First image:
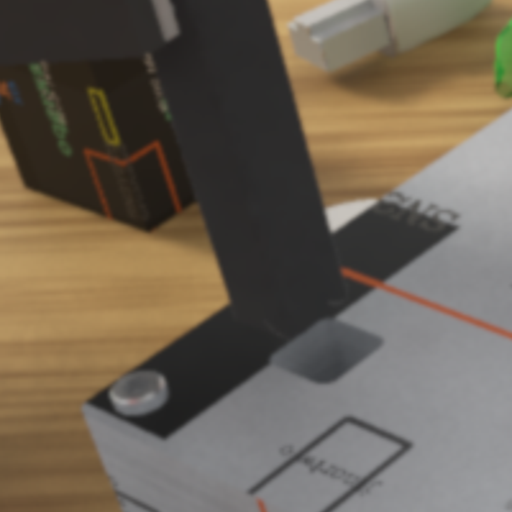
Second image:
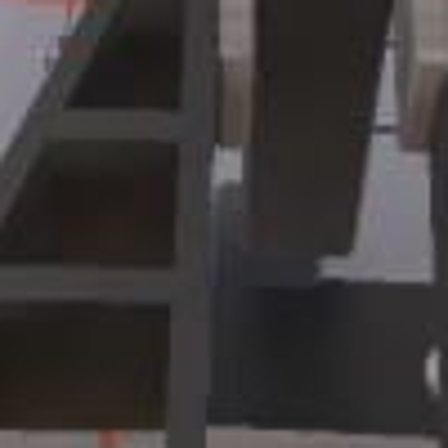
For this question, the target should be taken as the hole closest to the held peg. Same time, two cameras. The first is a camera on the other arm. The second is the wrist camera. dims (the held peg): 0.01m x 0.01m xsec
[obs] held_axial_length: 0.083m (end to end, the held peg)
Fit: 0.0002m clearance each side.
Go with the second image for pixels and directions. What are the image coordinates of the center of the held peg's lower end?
[298, 204]
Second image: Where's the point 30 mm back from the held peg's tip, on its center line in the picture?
[316, 21]
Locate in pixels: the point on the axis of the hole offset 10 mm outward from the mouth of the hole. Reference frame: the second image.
[271, 182]
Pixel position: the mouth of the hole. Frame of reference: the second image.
[268, 233]
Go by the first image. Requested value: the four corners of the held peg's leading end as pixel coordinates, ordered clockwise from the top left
[229, 317], [290, 272], [354, 294], [293, 341]
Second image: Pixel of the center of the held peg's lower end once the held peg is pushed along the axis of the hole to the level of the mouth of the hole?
[294, 242]
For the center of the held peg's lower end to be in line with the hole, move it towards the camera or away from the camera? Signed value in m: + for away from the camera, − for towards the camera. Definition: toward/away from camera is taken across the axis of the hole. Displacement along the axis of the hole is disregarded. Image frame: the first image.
+0.0008
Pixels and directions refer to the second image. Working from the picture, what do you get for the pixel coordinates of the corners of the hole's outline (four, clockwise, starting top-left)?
[215, 179], [326, 185], [323, 289], [207, 283]
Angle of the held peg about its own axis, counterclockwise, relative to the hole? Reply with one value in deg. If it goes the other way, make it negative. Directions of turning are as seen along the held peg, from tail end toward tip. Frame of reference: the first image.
+2
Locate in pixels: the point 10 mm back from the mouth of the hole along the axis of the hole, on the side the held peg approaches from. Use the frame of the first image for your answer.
[306, 279]
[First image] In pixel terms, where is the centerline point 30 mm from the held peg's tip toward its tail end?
[220, 65]
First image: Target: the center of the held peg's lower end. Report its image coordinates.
[291, 306]
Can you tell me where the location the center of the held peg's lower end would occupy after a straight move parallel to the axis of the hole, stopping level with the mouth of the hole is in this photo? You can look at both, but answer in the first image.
[307, 359]
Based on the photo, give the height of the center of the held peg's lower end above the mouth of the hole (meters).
0.0075 m
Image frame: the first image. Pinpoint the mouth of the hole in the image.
[327, 350]
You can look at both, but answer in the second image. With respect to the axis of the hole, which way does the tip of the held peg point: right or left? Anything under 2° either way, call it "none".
none
